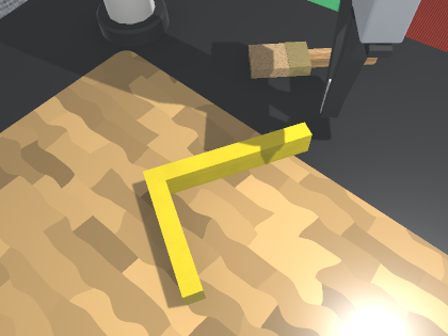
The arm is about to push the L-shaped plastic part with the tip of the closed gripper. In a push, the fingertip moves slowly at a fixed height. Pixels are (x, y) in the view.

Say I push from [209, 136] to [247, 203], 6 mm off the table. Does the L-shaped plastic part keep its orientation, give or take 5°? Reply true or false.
false

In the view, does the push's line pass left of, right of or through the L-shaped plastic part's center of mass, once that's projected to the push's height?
Right of it

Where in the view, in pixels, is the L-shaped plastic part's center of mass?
[209, 190]

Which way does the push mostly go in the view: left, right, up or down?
down
